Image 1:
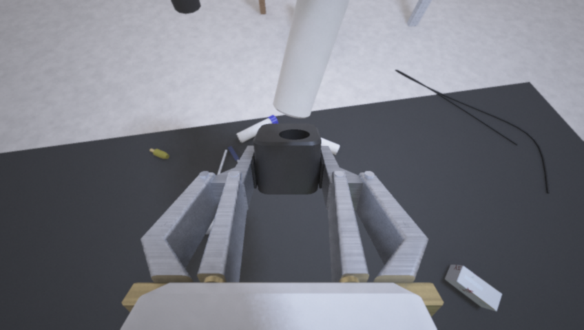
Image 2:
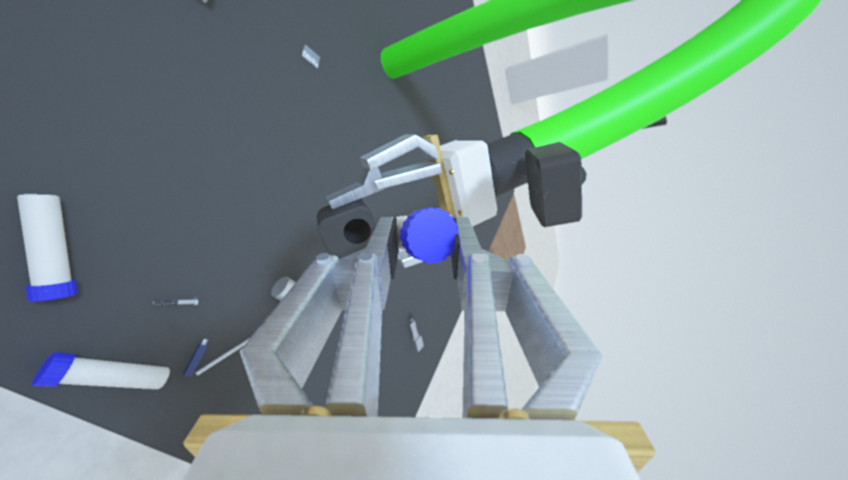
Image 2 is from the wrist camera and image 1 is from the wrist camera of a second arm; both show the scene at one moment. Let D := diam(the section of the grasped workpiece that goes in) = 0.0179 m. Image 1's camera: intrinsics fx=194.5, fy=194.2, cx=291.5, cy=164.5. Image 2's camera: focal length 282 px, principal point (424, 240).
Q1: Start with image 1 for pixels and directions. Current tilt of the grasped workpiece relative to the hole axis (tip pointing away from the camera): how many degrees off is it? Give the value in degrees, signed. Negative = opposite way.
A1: 5
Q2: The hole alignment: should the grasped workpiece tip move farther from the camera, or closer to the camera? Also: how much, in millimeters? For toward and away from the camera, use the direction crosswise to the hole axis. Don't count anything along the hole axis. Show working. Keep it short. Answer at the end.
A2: Image 1: tip at (291, 110), hole at (294, 134)
Image 2: tip at (390, 231), hole at (357, 231)
Let g be the gap along the axis, d the offset away from image 1's camera, and s the offset to the right in image 1
s ≈ -1.8 mm
In image 1 it looks 10.8 mm out along the axis: 0.94 g + 0.33 d = 10.8
In image 2 it looks 18.8 mm across the axis (right is positive): -1.0 d + 0.06 s = 18.8
Solving: g = 18.1 mm, d = -18.9 mm
So: 18.9 mm farther
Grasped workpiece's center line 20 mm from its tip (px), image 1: (304, 64)
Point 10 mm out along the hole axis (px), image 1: (294, 117)
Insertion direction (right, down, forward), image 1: [0.00, 0.88, 0.48]
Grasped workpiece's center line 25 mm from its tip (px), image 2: (400, 232)
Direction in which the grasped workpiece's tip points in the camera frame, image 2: [-0.35, -0.05, 0.94]
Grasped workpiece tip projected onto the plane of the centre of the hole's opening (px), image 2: (383, 223)
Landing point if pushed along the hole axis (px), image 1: (291, 146)
